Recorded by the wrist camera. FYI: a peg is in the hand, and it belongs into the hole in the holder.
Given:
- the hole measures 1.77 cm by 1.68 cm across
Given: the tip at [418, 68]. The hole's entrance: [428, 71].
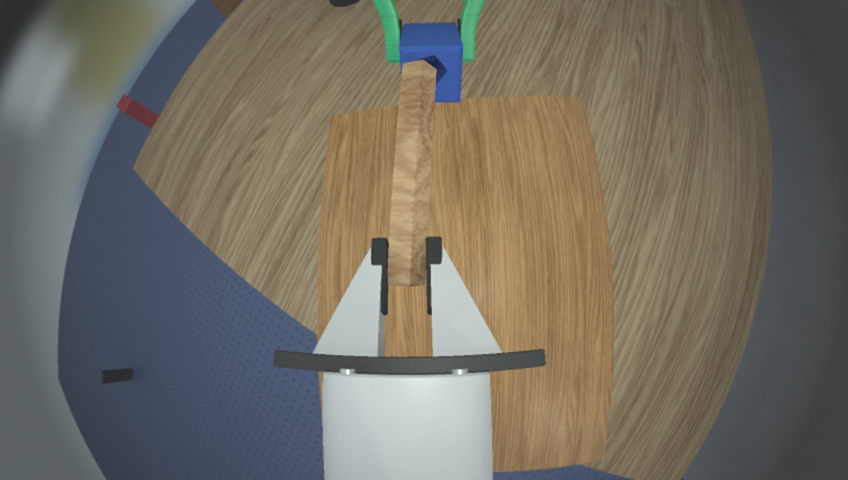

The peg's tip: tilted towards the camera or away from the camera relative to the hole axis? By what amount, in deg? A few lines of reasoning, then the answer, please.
If it were straight, the peg would be seen about 25° from end-on
It's seen about 58° from end-on
Its tail end leans 58 - 25 = 33° away from the camera, so its tip points towards the camera
Answer: 33° towards
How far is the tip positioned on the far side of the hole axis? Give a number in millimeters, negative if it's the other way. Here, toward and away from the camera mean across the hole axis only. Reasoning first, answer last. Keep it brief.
Tip at [418, 68], hole at [428, 71]
Gap along the axis ≈ 12.4 mm
Pushed straight in, it lands at [418, 58]
Its miss has a component of 13.5 px towards the camera
Scale that way ≈ 1.82 px/mm
Offset = 13.5 / 1.82 = 7.4 mm
Answer: -7.4
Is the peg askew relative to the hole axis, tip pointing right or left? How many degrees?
4° right
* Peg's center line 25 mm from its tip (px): [414, 119]
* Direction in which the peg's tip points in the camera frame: [0.05, -1.00, 0.01]
